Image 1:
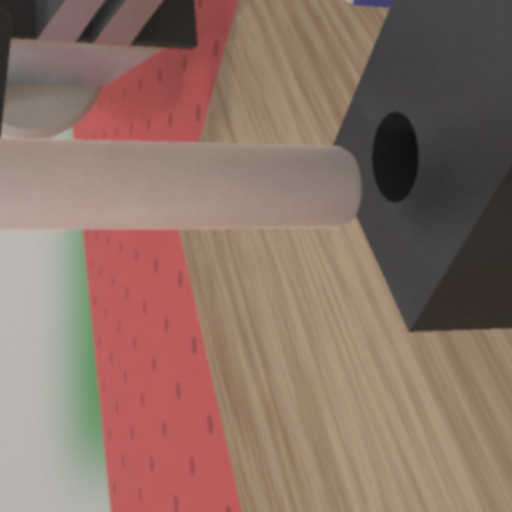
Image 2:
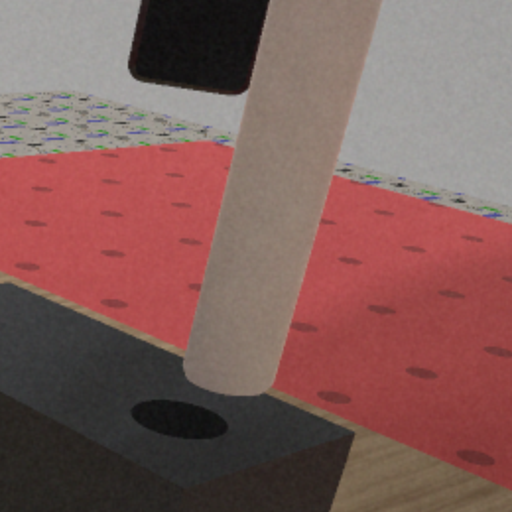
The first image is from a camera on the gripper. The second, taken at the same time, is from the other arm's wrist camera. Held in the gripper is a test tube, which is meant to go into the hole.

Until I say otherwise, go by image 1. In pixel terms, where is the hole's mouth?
(394, 156)

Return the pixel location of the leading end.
(343, 187)

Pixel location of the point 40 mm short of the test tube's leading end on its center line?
(30, 184)

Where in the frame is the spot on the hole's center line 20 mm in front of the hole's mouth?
(248, 153)

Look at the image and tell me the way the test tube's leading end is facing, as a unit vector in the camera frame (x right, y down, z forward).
[0.97, 0.03, 0.25]

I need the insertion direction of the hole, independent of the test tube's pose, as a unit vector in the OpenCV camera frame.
[0.97, 0.04, 0.25]

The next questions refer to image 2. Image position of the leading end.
(226, 380)

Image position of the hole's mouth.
(178, 419)

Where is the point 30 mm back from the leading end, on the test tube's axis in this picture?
(296, 110)

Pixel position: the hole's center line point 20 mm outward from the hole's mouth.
(217, 256)

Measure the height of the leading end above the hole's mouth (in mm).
6.3 mm

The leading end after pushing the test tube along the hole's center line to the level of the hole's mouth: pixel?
(213, 429)

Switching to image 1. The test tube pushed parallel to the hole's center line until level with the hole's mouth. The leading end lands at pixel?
(387, 187)

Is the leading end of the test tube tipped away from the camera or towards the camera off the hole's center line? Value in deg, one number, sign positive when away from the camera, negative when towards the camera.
0

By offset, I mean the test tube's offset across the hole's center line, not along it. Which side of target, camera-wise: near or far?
Far.

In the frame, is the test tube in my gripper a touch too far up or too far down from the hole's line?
down

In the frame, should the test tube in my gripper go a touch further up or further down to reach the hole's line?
up
